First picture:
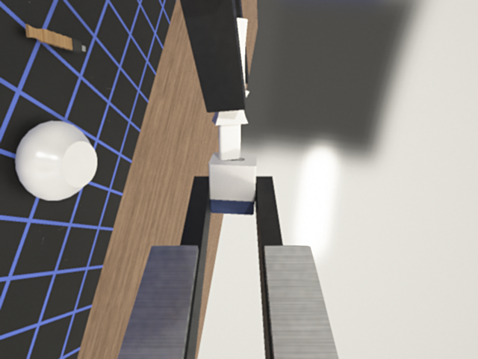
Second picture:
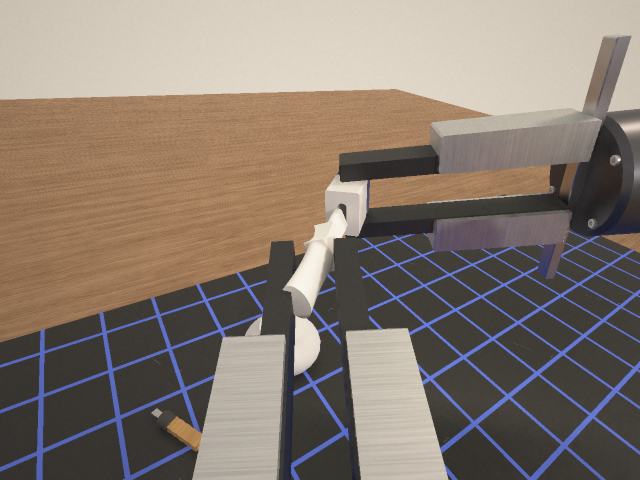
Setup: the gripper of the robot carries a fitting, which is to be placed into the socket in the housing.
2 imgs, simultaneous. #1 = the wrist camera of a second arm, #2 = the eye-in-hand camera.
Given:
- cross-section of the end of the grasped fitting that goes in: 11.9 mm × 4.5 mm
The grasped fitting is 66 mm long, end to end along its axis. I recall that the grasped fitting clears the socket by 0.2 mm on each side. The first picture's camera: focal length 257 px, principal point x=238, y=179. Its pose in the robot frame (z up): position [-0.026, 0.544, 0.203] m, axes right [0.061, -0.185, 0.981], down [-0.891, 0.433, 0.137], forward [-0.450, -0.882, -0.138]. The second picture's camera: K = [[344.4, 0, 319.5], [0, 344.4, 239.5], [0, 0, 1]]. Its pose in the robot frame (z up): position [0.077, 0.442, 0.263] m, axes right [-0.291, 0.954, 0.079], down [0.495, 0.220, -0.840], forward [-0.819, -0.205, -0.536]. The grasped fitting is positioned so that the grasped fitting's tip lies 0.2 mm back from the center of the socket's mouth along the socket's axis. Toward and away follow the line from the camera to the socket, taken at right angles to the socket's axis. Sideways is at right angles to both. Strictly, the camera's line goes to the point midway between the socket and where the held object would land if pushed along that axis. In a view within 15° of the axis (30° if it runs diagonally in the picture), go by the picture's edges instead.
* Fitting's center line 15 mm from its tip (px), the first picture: x=229, y=131
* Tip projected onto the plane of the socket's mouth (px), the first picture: x=229, y=158
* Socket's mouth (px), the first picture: x=233, y=159
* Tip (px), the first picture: x=229, y=158
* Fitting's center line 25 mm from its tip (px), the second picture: x=327, y=243
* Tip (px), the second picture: x=340, y=218
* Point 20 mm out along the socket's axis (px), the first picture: x=234, y=123
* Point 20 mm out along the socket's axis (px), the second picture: x=331, y=233
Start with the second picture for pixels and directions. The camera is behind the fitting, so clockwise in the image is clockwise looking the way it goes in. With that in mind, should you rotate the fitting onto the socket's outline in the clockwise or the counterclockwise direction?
Rotate it in the clockwise direction.
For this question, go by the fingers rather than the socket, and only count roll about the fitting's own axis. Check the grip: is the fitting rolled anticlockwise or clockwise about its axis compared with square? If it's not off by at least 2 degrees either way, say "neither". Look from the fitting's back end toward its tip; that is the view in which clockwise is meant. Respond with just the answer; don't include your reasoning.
Anticlockwise
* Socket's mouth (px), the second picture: x=342, y=214
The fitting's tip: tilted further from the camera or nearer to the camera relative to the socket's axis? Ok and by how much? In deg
0 degrees
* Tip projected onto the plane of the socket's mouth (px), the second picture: x=341, y=217
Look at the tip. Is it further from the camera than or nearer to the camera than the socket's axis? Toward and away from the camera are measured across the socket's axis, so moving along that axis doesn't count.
Further
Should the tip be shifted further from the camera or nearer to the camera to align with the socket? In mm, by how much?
Nearer, 2.4 mm
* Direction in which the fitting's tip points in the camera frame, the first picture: [-0.02, 0.90, 0.44]
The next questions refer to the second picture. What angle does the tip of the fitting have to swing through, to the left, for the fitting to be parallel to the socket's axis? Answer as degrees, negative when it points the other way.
0
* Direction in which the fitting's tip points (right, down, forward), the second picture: [0.30, -0.53, 0.79]
